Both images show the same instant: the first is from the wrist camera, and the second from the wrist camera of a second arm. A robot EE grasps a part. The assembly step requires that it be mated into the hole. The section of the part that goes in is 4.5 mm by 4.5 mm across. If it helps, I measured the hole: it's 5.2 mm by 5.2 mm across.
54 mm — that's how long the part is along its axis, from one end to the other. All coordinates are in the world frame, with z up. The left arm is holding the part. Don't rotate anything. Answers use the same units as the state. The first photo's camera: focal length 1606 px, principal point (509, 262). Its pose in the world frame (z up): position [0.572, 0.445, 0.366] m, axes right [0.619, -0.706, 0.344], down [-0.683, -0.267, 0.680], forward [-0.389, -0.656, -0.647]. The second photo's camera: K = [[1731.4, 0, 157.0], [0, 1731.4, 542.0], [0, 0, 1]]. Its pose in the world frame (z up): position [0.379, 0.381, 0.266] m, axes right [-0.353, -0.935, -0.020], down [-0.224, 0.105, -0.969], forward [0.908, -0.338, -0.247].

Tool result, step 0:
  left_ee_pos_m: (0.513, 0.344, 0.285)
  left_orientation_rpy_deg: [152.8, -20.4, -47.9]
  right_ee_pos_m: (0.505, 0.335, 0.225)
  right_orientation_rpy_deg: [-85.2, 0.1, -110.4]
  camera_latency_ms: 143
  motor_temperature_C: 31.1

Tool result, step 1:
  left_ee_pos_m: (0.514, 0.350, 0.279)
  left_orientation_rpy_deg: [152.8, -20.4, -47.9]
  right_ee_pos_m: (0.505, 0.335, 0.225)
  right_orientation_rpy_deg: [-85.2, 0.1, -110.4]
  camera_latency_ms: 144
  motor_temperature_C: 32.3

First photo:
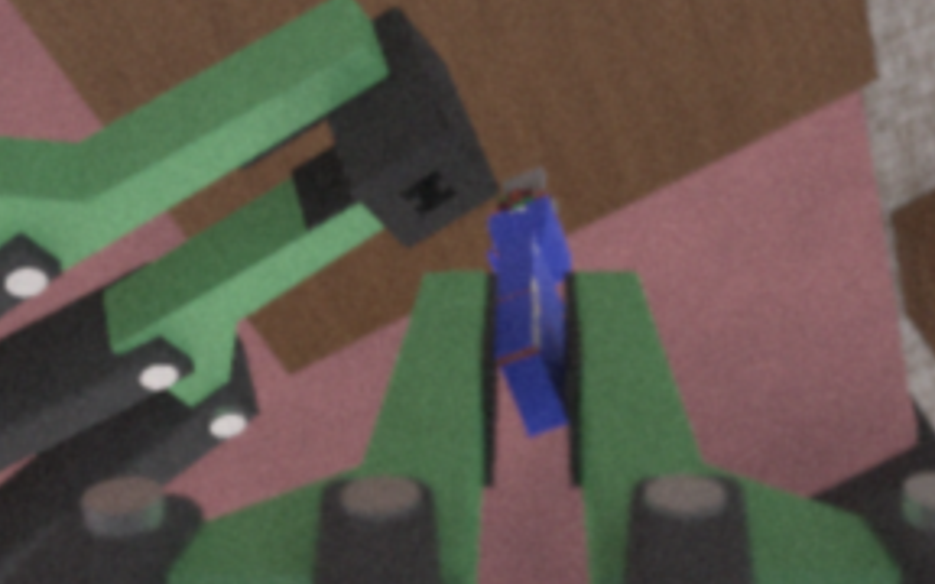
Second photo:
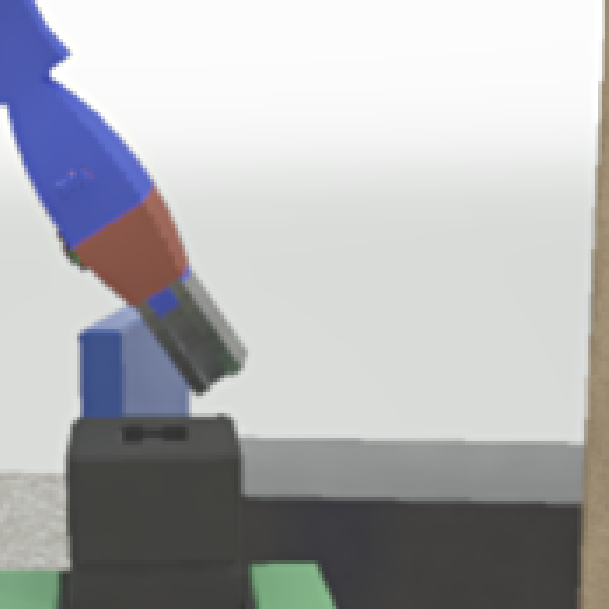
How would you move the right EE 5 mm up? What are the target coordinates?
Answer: (0.505, 0.335, 0.230)
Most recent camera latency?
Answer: 144 ms
